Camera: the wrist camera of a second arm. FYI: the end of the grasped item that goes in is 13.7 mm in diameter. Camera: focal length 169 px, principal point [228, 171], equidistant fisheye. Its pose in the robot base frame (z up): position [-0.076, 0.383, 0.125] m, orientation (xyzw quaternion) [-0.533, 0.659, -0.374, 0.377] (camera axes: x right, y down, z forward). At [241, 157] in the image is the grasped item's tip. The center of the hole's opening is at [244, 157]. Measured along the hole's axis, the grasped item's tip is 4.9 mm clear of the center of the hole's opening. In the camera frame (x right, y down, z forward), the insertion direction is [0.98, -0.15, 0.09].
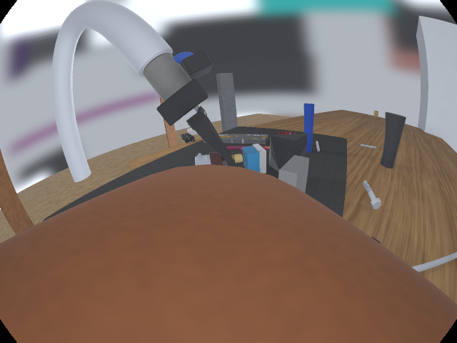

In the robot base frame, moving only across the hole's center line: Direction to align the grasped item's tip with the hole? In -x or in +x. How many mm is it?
Unclear from this view: probably between 5.0 mm -x and 12.0 mm +x. A closer look or another angle would help.
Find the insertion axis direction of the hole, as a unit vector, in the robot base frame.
[0.00, -1.00, 0.00]
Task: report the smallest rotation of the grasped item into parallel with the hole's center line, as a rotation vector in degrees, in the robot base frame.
[0, 0, 0]
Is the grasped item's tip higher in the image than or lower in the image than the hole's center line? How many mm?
Lower, 0.1 mm
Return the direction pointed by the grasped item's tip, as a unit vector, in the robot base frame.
[0.00, -1.00, 0.00]
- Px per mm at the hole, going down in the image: 0.6
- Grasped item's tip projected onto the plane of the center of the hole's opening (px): [244, 157]
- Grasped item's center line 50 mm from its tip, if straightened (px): [211, 162]
